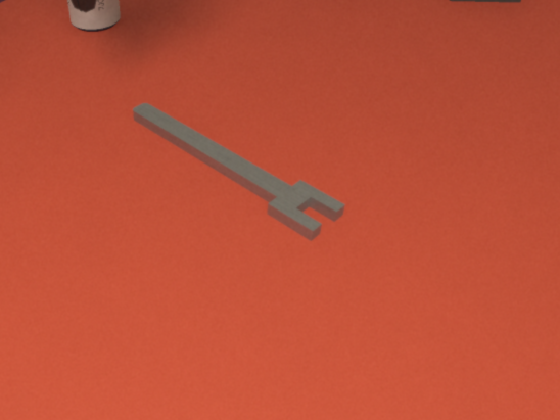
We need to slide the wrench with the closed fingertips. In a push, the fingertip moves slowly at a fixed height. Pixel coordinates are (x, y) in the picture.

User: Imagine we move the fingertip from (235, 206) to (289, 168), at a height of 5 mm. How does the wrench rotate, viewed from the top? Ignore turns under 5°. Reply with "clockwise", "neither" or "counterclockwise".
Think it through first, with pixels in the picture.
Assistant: In the picture, it goes mostly right.
The center of mass is at (230, 164).
The push's line passes below the center of mass.
Pushing right, below the center of mass, turns it counterclockwise.
Answer: counterclockwise
